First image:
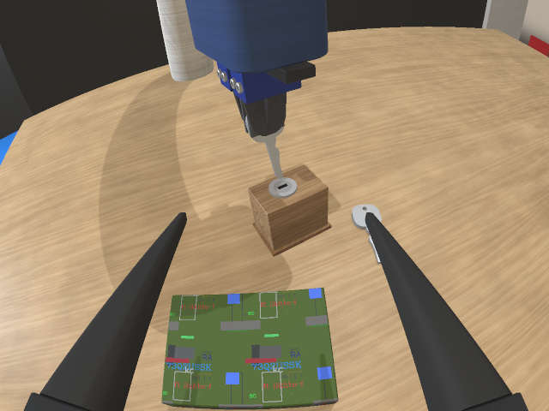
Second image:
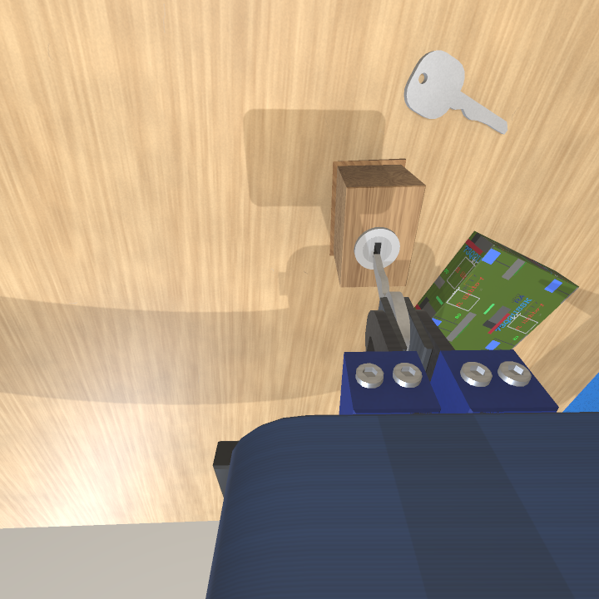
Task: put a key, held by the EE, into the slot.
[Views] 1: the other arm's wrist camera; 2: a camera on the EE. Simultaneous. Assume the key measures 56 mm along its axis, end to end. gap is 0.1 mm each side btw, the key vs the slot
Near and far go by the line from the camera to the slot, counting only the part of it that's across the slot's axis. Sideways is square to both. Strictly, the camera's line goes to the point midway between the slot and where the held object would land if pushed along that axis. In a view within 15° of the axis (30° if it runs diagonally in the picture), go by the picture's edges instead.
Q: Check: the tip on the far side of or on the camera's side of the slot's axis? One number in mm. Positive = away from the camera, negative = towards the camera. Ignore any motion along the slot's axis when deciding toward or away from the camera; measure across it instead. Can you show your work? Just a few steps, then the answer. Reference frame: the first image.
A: The first image: tip at [281, 177], slot at [282, 186]
The second image: tip at [376, 256], slot at [377, 250]
Let g be the gap along the axis, d the offset away from the first image's camera, and s the offset to the right in the first image
s ≈ -0.3 mm
In the first image it looks 6.4 mm out along the axis: 0.76 g + 0.65 d = 6.4
In the second image it looks 2.3 mm out along the axis: 0.48 g - 0.7 d - 0.53 s = 2.3
Solving: g = 7.0 mm, d = 1.7 mm
Answer: 1.7
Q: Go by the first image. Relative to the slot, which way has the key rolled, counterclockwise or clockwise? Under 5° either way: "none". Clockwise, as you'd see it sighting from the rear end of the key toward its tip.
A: none
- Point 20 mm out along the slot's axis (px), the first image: [280, 163]
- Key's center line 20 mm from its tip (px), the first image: [274, 154]
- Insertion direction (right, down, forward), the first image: [0.10, 0.72, 0.68]
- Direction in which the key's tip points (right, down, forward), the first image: [0.23, 0.71, 0.67]
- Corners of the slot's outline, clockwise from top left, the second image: [374, 242], [381, 242], [379, 257], [373, 257]
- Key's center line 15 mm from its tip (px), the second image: [381, 277]
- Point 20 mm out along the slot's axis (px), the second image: [387, 271]
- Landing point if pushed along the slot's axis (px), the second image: [373, 249]
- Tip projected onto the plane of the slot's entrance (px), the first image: [282, 184]
